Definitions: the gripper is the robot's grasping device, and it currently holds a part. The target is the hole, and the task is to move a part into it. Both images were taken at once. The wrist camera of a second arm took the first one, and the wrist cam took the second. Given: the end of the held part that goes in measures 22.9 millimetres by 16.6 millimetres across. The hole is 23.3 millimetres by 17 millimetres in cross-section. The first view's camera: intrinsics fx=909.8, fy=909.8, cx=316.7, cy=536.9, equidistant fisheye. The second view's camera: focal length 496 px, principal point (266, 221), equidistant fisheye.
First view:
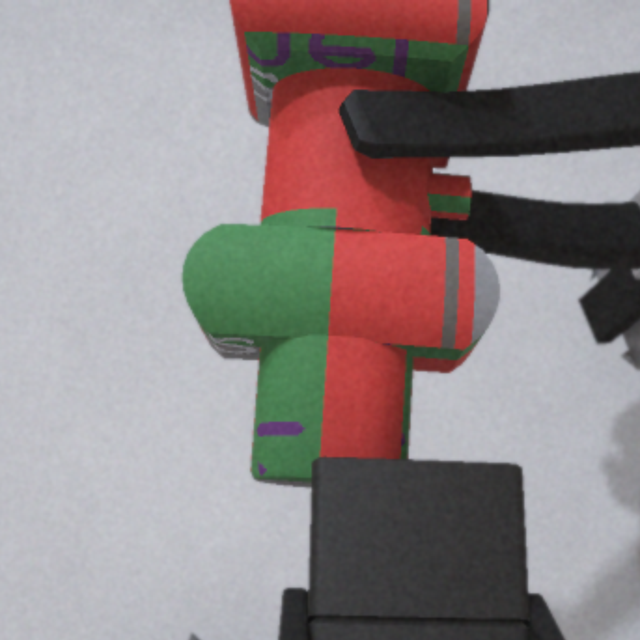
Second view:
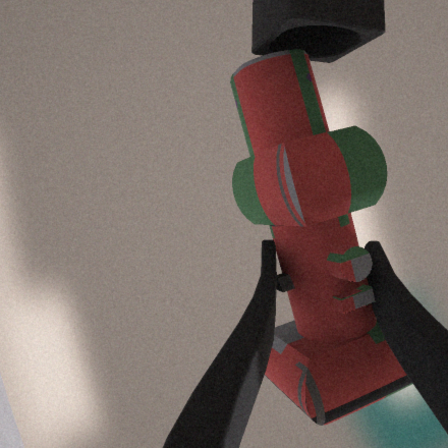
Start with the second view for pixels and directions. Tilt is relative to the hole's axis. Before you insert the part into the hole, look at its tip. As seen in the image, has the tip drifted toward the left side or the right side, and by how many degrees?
The left side, 16 degrees

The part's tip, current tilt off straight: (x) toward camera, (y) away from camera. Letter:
x

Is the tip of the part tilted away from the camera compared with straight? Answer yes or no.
no

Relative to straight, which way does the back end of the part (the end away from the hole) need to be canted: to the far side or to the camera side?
Camera side

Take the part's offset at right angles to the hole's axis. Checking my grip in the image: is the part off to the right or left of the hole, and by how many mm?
Left, 10 mm

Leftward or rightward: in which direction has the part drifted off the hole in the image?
Leftward

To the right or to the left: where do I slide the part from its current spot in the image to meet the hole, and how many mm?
To the right, 10 mm

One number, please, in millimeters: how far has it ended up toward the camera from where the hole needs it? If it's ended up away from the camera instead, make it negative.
-8 mm

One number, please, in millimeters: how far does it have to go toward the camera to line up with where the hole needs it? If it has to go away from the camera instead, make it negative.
+8 mm

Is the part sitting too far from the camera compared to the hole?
Yes
